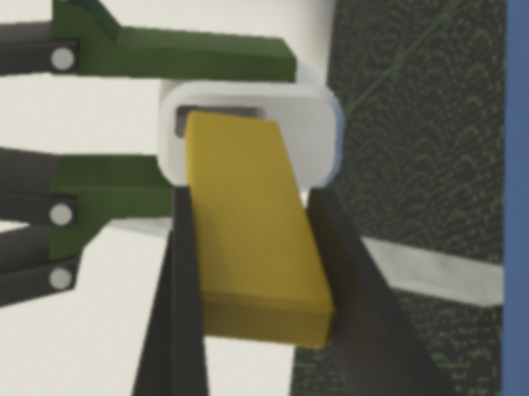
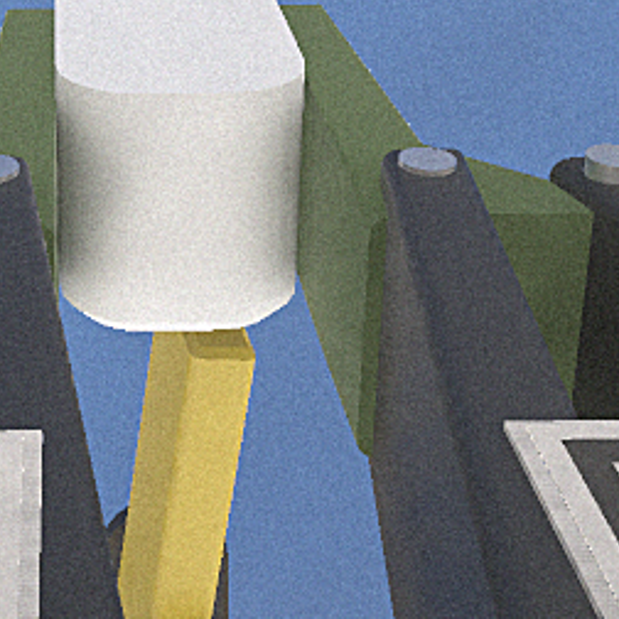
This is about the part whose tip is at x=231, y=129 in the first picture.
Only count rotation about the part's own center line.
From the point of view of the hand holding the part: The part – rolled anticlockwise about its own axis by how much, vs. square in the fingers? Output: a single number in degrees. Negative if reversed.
-5.8

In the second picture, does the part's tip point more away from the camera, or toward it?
toward

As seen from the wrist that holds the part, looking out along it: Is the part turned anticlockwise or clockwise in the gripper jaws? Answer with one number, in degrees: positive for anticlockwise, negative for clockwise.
-5.8

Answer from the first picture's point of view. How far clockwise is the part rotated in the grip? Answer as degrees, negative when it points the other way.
5.8

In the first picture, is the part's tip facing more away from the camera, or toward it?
away

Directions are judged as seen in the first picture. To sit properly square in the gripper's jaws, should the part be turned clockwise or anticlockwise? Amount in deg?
5.8° anticlockwise
